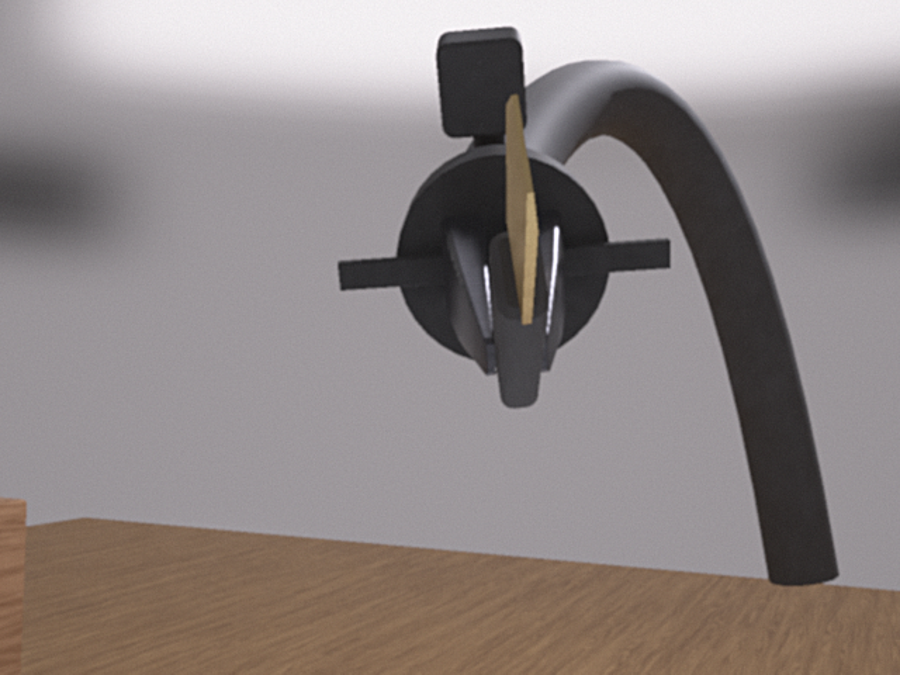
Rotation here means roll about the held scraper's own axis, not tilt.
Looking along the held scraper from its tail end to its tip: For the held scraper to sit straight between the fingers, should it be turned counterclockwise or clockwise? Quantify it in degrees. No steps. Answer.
Counterclockwise, 4°

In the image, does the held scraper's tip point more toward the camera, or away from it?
Toward

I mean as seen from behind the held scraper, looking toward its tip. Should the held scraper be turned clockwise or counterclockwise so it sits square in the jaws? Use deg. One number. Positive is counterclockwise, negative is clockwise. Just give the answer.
4

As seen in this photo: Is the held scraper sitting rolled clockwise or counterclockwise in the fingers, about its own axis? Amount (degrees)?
Counterclockwise, 4°
